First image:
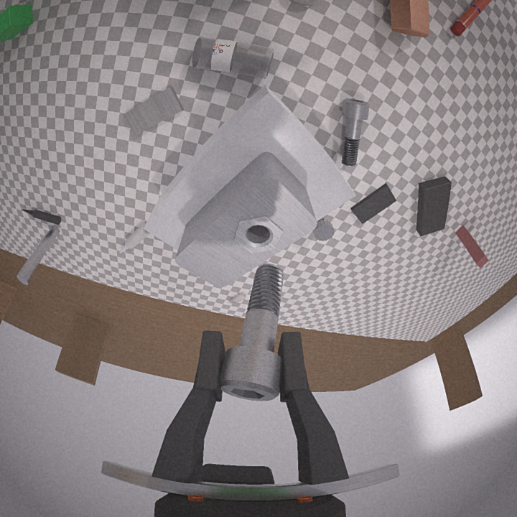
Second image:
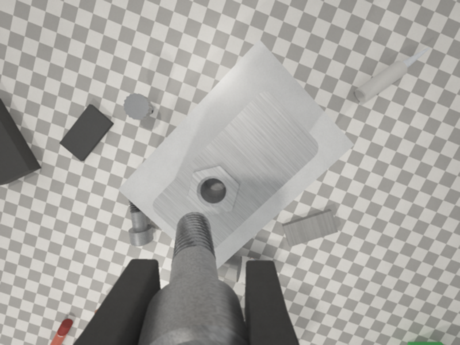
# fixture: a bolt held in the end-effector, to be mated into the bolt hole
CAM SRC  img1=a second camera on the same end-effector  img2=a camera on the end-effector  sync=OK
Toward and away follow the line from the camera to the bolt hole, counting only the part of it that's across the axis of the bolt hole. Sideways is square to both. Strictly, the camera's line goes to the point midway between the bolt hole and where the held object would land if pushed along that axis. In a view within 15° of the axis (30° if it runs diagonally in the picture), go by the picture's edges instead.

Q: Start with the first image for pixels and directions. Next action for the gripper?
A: Swing the bolt's rear end 9° right and 4° to the far side, pivoting on its leading end. Move the bolt 6.4 mm left and 6.6 mm to the far side. Then guide it straight in.
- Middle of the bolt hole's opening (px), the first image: (258, 236)
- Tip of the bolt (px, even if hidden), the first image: (269, 273)
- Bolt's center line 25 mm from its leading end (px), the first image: (263, 310)
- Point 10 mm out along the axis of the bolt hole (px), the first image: (258, 246)
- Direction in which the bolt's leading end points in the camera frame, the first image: [0.17, -0.69, 0.71]
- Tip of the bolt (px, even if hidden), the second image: (193, 226)
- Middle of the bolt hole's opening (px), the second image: (212, 191)
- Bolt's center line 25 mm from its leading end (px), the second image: (194, 257)
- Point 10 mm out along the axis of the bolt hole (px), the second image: (211, 196)
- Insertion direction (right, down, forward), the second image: [0.01, -0.17, 0.98]
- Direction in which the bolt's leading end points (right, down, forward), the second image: [-0.16, -0.23, 0.96]
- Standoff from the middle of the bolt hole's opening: 38.3 mm
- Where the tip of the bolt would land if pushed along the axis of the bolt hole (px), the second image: (203, 202)
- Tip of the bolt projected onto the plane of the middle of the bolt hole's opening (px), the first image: (267, 228)
